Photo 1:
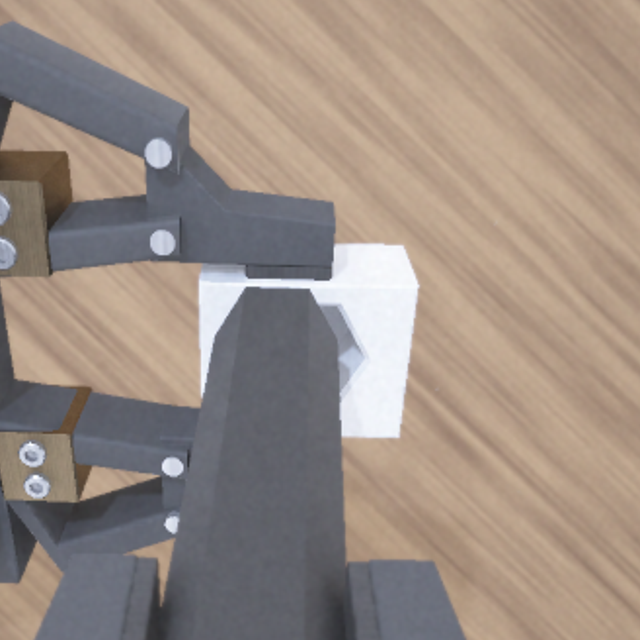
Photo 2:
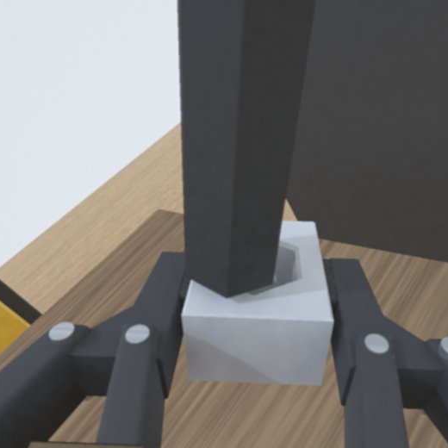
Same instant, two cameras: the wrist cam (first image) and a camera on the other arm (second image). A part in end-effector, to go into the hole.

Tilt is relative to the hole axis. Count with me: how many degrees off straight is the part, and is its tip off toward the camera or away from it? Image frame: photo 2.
3 degrees, away from the camera.
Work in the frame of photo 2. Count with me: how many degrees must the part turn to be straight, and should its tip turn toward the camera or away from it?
3 degrees, toward the camera.
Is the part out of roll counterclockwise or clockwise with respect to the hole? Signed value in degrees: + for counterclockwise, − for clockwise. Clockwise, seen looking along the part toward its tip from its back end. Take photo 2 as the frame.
0
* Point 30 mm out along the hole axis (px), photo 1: [309, 440]
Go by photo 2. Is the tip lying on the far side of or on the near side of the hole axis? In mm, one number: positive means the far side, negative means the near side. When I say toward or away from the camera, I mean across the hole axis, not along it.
-5.0
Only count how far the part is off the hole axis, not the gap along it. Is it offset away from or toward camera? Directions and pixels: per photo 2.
Toward
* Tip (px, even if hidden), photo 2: [231, 265]
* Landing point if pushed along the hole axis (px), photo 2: [231, 272]
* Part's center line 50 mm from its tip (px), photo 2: [245, 33]
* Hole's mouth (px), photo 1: [302, 359]
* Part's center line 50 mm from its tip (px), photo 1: [262, 505]
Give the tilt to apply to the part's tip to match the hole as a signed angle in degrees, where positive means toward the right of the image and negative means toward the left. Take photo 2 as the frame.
+3°
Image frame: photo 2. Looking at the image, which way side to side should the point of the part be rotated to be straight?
Right
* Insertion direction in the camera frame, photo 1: [0.03, -0.57, 0.82]
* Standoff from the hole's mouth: 2.2 mm
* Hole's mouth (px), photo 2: [255, 260]
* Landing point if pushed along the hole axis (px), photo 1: [275, 331]
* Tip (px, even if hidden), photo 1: [276, 336]
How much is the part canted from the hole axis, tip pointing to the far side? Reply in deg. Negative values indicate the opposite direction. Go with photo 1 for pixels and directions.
-3
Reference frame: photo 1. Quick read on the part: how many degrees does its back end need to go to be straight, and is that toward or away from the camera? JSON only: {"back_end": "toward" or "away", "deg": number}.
{"back_end": "toward", "deg": 3}
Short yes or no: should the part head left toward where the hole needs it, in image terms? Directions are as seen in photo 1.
No
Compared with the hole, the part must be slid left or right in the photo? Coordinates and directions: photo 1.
Right
